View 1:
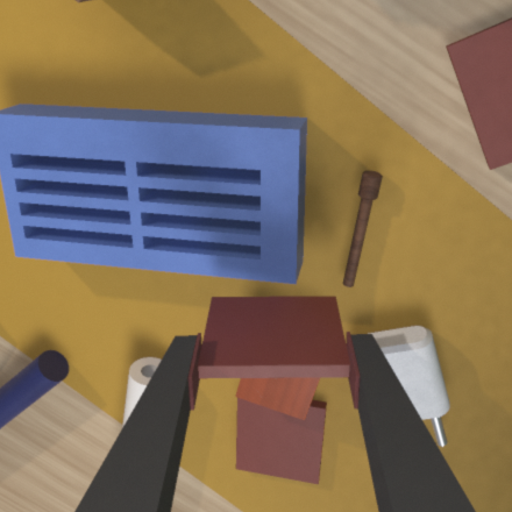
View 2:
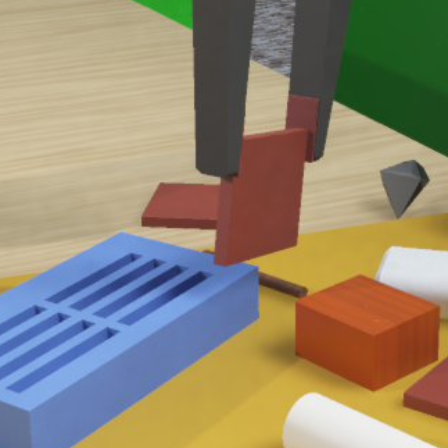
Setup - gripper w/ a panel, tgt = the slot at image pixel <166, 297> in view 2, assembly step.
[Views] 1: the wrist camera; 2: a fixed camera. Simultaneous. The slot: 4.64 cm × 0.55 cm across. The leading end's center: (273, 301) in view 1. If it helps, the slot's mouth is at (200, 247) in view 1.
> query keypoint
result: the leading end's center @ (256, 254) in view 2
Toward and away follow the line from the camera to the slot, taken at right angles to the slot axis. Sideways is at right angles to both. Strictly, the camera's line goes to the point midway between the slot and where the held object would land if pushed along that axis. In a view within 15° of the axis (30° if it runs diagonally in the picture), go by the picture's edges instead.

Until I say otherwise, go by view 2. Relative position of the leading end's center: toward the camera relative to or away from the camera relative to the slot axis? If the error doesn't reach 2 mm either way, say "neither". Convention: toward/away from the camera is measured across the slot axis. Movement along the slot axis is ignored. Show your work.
View 2: leading end at (256, 254), slot at (166, 297)
View 1: leading end at (273, 301), slot at (200, 247)
Let g be the gap along the axis, d the offset away from view 2's camera, and s the offset to the right in view 2
s ≈ 29.8 mm
In view 2 it looks 12.9 mm out along the axis: 0.91 g + 0.42 d - 0.02 s = 12.9
In view 1 it looks 0.6 mm out along the axis: 0.52 g - 0.8 d + 0.3 s = 0.6
Solving: g = 7.7 mm, d = 15.4 mm
=> away

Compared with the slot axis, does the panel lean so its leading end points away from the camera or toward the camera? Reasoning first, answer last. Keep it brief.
If it were straight, the panel would be seen about 67° from end-on
It's seen about 77° from end-on
Its back end leans 77 - 67 = 10° away from the camera, so its leading end points toward the camera
=> toward

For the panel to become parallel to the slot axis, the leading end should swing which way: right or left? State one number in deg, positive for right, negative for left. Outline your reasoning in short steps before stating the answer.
Leading end at (256, 254)
30 mm back along its center line: (264, 165)
If it were straight, that would be at (255, 169)
The difference has a component of 9.3 px right
At about 3.07 px/mm, that's 9.3 / 3.07 = 3.0 mm
Its back end leans asin(3.0 / 30) = 6° that way, so its leading end points left
=> 6

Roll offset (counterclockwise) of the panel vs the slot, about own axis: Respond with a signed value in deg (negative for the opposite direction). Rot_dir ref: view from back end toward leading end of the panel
1
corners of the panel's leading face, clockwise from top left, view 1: (211, 296), (335, 295), (335, 306), (212, 307)
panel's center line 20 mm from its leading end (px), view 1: (274, 332)
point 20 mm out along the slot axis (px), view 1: (183, 272)
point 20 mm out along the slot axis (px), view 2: (164, 239)
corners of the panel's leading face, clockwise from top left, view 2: (213, 264), (285, 243), (296, 246), (225, 267)
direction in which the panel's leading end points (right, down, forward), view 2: [-0.08, 0.98, 0.16]
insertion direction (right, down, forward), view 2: [0.03, 0.95, 0.32]
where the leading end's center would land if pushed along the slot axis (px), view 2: (256, 275)
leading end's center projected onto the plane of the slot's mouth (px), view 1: (277, 291)
